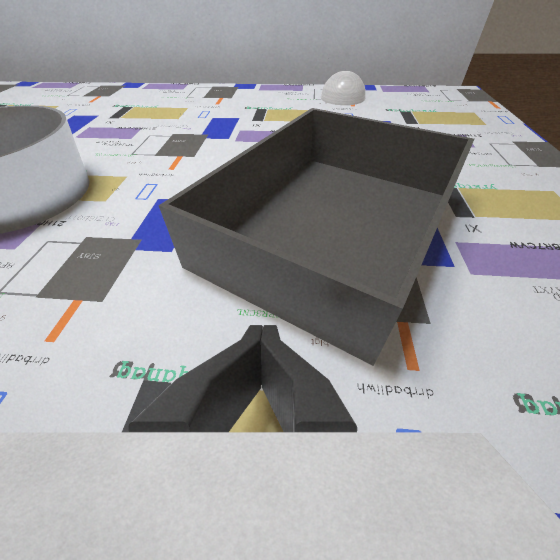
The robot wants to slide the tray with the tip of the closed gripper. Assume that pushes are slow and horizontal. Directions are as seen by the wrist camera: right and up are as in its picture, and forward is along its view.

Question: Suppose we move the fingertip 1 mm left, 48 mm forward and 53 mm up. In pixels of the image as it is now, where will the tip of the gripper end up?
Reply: (266, 248)

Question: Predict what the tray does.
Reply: It slides, and turns clockwise by about 10° (seen from above).

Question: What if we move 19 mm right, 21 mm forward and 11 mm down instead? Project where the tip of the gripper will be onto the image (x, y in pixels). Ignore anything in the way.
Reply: (299, 358)
